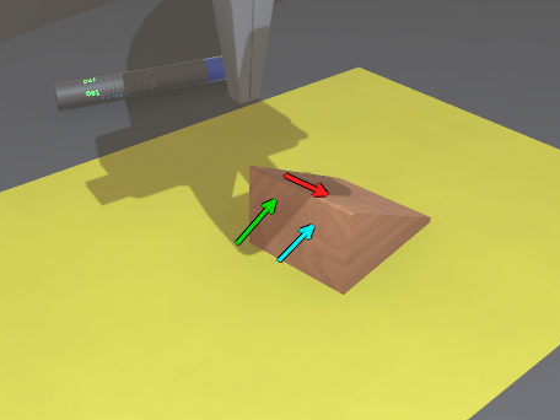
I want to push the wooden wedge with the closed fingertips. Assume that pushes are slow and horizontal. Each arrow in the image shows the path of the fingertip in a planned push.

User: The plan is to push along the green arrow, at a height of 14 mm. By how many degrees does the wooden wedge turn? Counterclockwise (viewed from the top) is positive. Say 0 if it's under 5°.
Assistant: -31
